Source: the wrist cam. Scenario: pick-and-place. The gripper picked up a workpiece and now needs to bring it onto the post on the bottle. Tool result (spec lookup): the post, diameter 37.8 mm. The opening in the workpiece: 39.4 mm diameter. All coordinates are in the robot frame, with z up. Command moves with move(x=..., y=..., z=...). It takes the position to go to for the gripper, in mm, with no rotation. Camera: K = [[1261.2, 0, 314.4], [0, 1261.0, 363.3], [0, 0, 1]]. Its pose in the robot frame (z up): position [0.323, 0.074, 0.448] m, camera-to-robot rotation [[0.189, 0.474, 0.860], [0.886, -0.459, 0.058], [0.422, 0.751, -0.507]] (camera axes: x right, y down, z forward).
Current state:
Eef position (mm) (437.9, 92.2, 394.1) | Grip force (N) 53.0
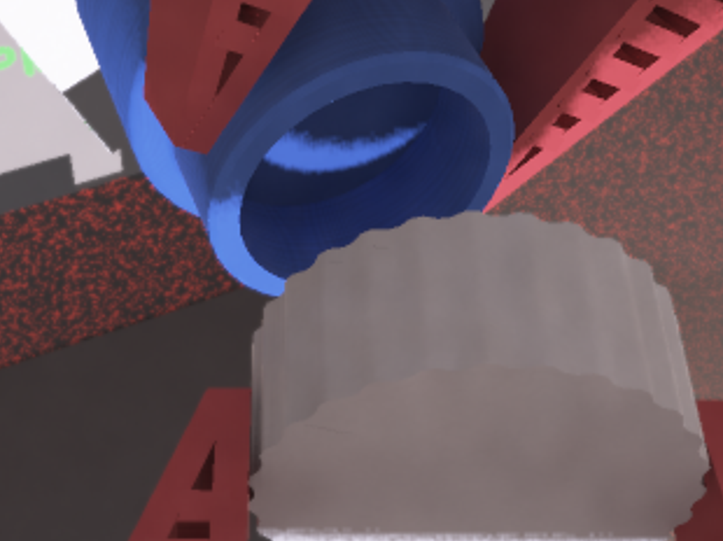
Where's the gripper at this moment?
(437.9, 92.2, 394.1)
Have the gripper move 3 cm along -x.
move(x=407.9, y=92.2, z=394.1)
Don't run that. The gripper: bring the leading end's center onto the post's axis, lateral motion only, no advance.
move(x=437.9, y=91.9, z=394.1)
